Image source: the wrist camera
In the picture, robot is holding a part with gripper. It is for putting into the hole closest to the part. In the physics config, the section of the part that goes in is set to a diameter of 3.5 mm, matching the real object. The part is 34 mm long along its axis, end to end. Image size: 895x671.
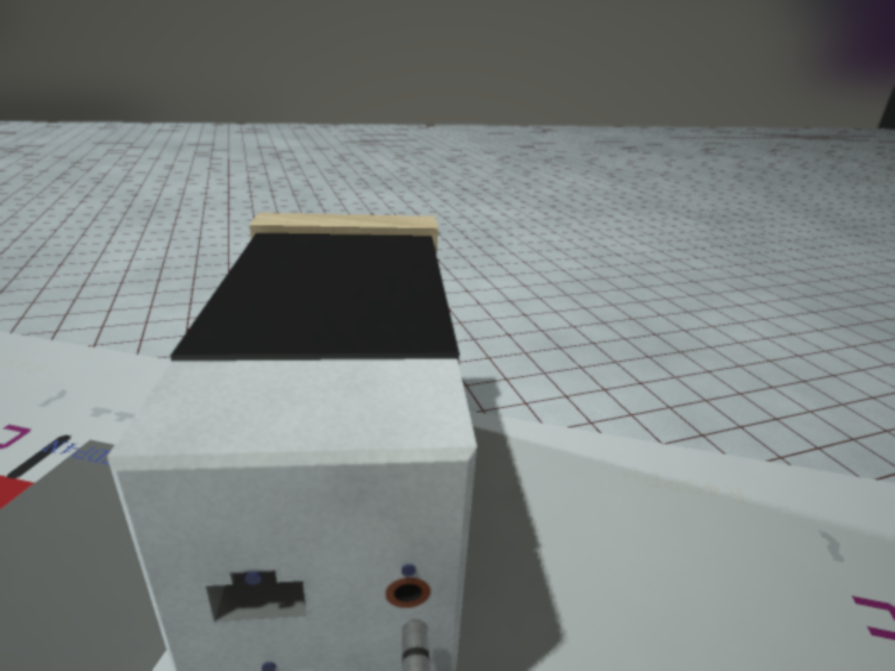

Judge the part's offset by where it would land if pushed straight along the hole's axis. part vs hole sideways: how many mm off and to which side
0.7 mm, right
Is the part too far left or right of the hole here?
right
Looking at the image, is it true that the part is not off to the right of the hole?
No
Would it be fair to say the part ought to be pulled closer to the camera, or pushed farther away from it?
pulled
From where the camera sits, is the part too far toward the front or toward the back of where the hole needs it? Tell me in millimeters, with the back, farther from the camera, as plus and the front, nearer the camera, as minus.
+3.3 mm
